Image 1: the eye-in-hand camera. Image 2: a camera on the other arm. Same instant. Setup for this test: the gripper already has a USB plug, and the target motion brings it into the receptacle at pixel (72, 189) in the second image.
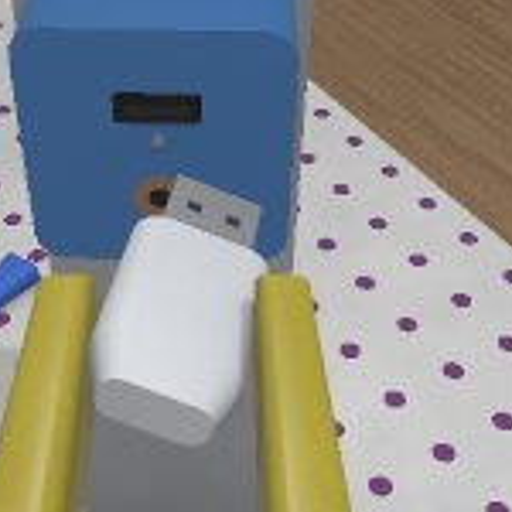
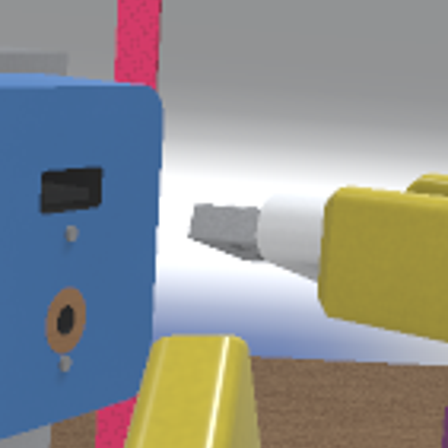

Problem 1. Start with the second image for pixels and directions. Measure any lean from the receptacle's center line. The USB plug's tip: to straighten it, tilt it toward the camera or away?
Toward, by 9°.
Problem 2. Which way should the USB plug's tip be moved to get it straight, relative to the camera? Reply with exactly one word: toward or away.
toward
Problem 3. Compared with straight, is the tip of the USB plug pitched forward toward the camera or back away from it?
The tip is pitched back away from the camera.
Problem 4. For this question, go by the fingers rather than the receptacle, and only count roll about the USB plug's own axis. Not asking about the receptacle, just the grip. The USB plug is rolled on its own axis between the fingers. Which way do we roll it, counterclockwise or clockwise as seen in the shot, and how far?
Counterclockwise, 19°
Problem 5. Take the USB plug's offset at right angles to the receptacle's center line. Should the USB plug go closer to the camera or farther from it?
Closer
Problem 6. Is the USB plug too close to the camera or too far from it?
Too far
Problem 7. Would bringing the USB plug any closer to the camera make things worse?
No
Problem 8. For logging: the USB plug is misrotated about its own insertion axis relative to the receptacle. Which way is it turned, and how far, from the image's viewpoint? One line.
clockwise 19 degrees
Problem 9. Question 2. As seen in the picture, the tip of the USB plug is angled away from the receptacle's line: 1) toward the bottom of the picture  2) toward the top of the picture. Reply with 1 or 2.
1
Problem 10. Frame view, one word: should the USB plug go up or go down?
up
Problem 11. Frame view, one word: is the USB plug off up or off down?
down
